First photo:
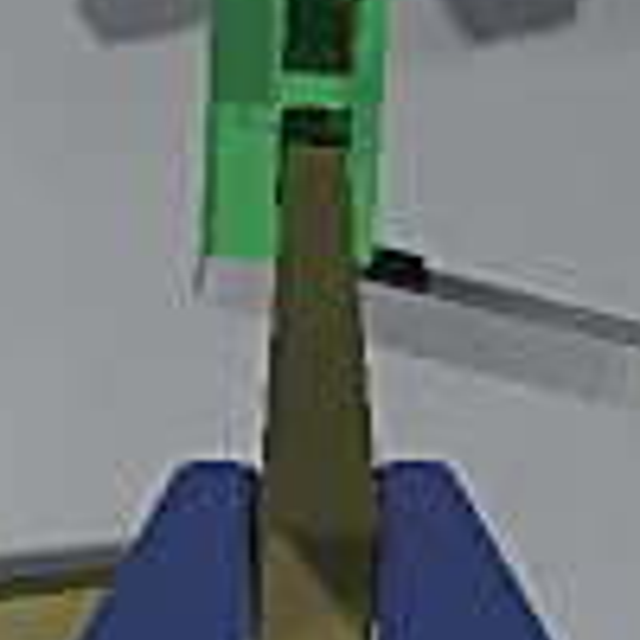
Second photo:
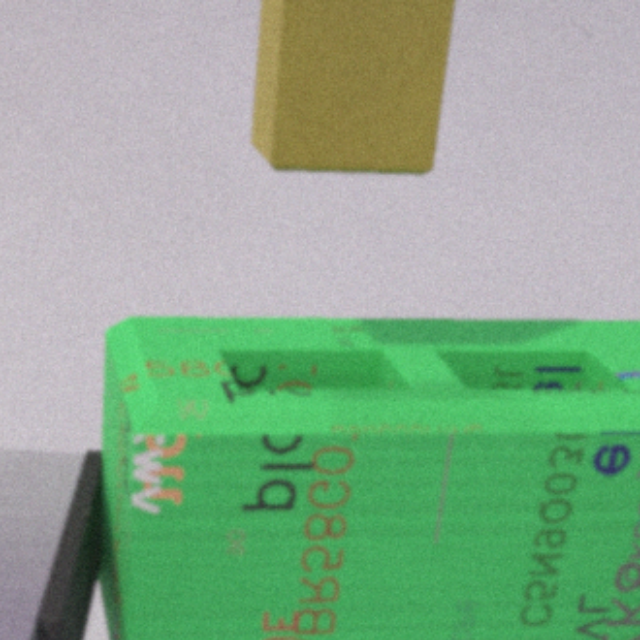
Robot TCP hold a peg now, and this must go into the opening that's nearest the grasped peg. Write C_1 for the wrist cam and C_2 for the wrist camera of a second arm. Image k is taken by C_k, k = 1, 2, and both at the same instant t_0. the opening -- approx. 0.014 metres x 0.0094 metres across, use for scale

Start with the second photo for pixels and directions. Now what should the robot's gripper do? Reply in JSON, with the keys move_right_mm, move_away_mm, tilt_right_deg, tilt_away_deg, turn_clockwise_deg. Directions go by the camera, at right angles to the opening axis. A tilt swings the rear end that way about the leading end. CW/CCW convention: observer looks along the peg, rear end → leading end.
{"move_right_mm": -0.3, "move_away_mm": -0.1, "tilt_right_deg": 0, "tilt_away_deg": 0, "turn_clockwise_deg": 0}
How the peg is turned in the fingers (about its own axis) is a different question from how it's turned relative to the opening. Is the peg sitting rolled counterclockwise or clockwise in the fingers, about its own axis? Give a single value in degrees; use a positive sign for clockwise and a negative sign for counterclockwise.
3
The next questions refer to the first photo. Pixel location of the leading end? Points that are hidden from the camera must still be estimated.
(313, 193)
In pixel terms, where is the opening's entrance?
(312, 158)
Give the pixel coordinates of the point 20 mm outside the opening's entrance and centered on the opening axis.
(313, 205)
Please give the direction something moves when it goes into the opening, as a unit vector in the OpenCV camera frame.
[0.00, -0.17, 0.99]
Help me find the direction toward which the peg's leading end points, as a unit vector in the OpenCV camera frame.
[0.00, -0.17, 0.99]
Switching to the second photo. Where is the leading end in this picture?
(339, 163)
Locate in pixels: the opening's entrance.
(314, 367)
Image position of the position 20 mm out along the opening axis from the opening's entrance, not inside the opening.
(340, 115)
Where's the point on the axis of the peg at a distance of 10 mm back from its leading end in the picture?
(353, 25)
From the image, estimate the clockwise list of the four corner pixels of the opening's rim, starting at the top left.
(219, 347), (382, 348), (415, 389), (239, 389)
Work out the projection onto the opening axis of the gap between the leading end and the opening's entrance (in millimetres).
16
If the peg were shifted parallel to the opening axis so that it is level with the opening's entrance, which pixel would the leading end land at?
(318, 367)
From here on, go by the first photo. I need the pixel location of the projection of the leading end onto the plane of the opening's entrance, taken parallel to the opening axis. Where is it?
(312, 156)
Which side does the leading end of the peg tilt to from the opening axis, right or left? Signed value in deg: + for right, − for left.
0
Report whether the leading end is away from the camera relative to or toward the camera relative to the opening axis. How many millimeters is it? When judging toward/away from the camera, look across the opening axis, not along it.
0 mm
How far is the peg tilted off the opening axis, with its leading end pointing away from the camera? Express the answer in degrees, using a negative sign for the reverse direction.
0
